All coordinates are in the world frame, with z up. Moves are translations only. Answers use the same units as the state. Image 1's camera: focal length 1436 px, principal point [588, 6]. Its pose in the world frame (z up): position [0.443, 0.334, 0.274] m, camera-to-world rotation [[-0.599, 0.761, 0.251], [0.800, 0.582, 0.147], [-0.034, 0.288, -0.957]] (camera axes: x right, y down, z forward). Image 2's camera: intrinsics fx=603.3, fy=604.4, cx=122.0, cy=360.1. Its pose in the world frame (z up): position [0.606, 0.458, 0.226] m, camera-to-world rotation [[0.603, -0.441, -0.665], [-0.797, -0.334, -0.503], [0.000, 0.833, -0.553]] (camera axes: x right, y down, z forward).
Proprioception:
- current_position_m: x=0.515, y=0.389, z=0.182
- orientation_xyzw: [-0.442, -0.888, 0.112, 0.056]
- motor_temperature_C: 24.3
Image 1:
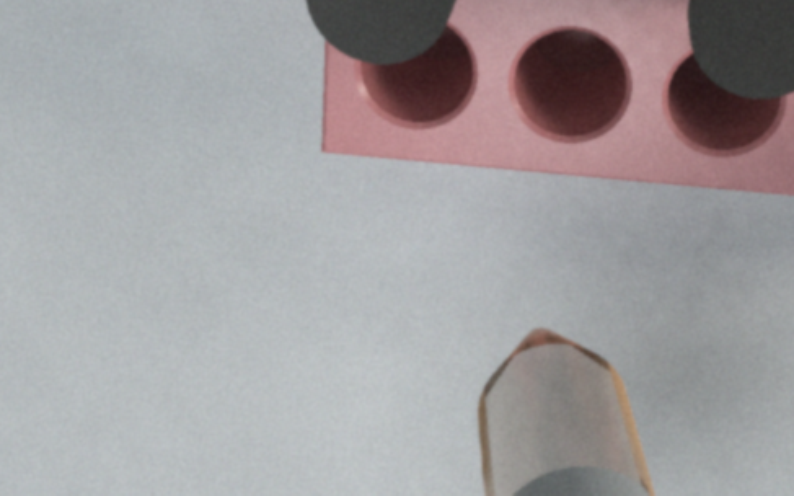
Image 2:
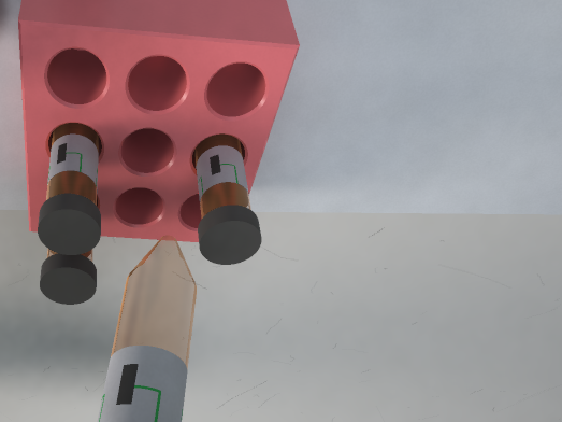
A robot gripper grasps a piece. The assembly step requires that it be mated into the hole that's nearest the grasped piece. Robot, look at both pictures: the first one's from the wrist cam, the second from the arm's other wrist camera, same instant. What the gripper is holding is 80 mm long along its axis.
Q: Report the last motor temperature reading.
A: 24.3 C
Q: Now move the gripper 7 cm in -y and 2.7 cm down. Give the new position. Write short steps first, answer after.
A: Now at x=0.515, y=0.389, z=0.182
Move by x=0.000, y=-0.070, z=-0.027
x: 0.515 + 0.000 = 0.515
y: 0.389 - 0.070 = 0.319
z: 0.182 - 0.027 = 0.155
Answer: x=0.515, y=0.319, z=0.155
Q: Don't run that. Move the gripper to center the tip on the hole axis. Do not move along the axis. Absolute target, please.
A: x=0.510, y=0.386, z=0.182
